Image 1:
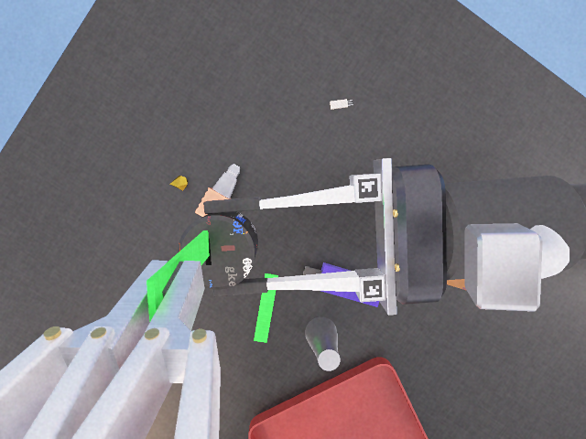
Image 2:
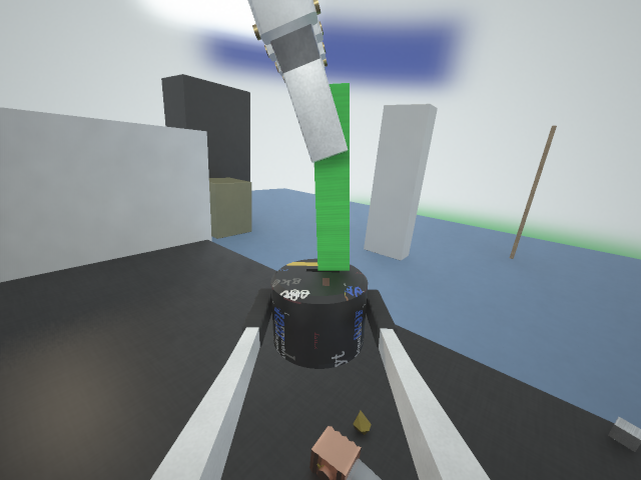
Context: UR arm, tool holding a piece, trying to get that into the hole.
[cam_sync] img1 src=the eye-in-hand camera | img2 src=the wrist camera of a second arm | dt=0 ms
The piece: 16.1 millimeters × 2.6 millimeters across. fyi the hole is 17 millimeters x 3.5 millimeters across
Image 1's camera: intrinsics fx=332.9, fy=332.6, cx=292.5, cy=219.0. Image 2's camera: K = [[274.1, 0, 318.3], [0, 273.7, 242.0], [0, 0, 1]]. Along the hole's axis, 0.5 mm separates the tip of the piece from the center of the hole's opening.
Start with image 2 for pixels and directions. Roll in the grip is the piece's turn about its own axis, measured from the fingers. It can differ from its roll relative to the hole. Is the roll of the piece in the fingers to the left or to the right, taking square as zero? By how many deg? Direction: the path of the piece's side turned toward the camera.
0°
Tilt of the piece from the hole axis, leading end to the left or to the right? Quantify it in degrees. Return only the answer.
3° right
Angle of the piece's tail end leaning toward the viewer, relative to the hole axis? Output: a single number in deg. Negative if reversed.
-1
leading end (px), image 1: (206, 243)
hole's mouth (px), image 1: (207, 251)
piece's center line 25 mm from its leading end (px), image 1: (195, 254)
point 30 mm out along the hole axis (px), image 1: (195, 265)
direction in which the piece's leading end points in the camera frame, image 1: [-0.02, -0.18, 0.98]
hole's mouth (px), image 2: (322, 270)
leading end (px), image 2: (333, 269)
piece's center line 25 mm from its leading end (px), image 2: (332, 222)
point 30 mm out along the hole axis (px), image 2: (323, 213)
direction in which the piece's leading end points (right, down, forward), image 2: [0.03, 0.96, 0.29]
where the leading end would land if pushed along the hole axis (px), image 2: (333, 270)
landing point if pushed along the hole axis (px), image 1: (206, 243)
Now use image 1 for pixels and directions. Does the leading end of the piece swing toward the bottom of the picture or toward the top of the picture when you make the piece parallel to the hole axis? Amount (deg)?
3° down
